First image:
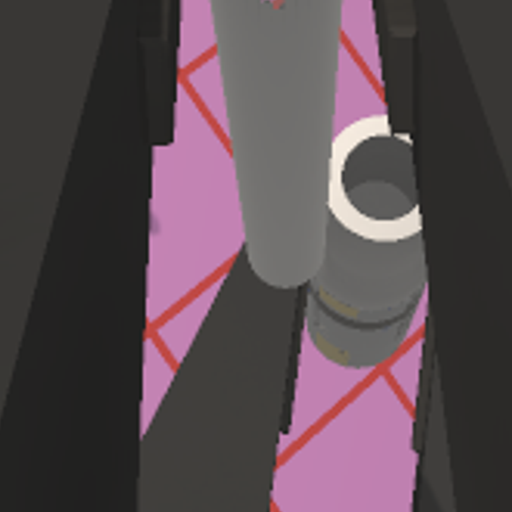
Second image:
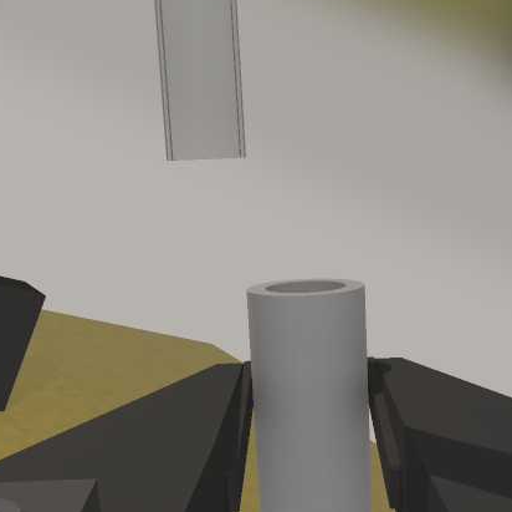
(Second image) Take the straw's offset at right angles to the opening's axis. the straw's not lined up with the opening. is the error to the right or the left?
to the left
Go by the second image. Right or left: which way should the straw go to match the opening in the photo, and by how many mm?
Right, 10.3 mm
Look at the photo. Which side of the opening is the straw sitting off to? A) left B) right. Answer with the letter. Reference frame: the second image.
A
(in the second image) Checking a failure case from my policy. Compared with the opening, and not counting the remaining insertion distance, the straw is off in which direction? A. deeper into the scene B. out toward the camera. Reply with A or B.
B
